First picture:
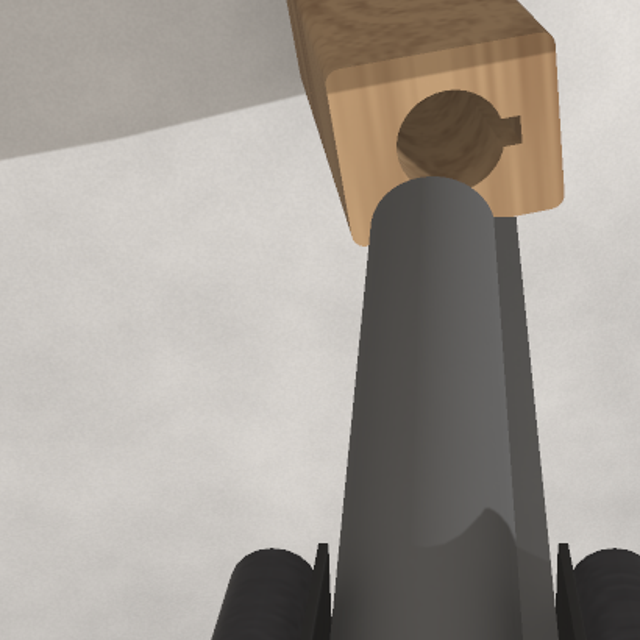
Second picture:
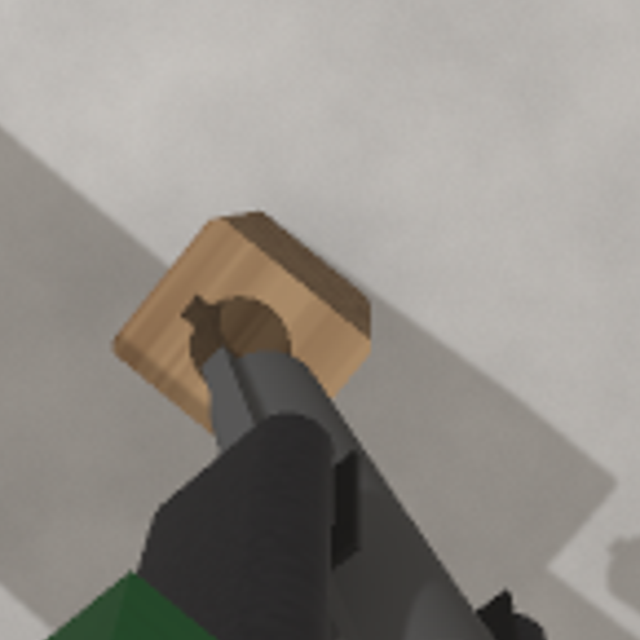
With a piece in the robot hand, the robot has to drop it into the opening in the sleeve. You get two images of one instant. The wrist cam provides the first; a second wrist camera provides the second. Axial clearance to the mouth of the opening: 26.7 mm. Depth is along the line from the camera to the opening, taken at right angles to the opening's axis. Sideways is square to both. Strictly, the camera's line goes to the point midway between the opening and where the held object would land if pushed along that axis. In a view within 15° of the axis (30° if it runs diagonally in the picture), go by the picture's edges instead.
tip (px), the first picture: (433, 231)
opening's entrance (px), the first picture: (451, 142)
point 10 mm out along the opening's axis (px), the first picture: (465, 168)
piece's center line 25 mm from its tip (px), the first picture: (431, 343)
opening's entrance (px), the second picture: (240, 347)
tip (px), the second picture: (266, 406)
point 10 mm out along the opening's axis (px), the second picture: (233, 355)
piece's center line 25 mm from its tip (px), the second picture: (291, 460)
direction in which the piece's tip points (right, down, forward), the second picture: [-0.20, -0.15, 0.97]
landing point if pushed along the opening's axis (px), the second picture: (279, 377)
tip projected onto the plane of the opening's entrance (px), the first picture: (398, 154)

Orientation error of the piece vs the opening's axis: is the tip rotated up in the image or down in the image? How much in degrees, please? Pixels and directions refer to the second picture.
5° up

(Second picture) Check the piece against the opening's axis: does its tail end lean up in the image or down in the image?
down

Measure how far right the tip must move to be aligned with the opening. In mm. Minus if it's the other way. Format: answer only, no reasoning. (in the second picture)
-6.8

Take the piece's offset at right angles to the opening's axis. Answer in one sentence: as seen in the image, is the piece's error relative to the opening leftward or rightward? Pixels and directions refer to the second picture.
Its error is rightward.

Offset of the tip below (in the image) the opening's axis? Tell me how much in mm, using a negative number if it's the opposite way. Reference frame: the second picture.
5.2

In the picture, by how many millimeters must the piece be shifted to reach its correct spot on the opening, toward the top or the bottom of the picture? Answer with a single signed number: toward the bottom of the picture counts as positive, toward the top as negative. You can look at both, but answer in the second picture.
-5.2 mm

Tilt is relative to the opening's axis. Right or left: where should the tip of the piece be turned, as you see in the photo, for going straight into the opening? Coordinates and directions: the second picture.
right

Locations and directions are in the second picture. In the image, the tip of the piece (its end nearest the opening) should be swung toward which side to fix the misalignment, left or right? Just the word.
right

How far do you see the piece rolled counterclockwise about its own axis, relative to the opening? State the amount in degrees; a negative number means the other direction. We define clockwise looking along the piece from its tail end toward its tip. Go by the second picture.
-6

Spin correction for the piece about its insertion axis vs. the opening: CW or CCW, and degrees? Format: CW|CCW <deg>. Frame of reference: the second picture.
CCW 6

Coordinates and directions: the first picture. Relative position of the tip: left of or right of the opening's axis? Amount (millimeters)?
8.2 mm left
